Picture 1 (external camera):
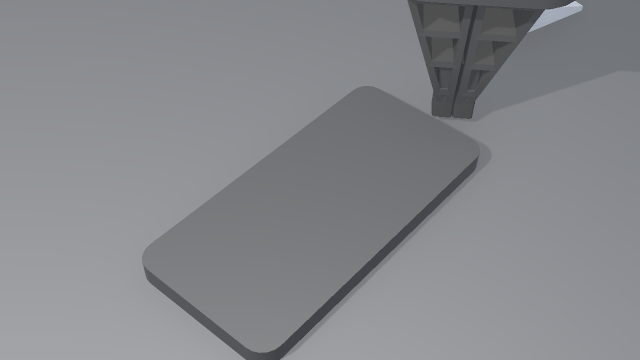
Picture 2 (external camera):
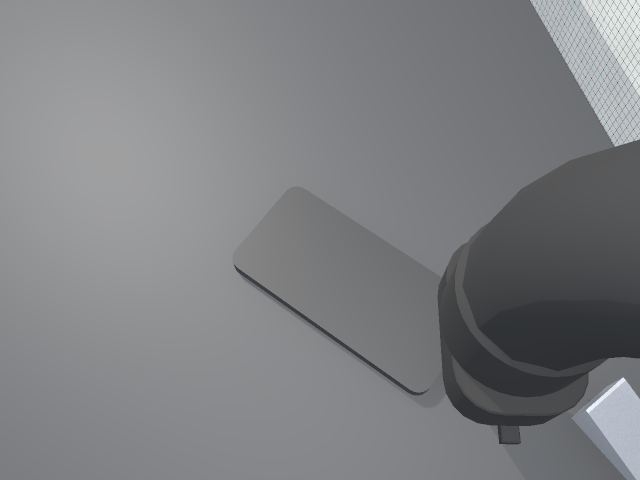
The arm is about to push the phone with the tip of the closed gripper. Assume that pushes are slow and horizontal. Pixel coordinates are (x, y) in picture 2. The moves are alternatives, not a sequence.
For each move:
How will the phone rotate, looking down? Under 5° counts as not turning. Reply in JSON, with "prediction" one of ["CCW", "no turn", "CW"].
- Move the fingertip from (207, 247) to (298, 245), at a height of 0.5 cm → {"prediction": "CW"}
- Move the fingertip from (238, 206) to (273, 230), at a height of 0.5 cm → {"prediction": "no turn"}
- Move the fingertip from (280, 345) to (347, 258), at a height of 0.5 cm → {"prediction": "CW"}
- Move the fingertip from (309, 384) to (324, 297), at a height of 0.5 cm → {"prediction": "CW"}
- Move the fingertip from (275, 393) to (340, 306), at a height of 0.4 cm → {"prediction": "no turn"}
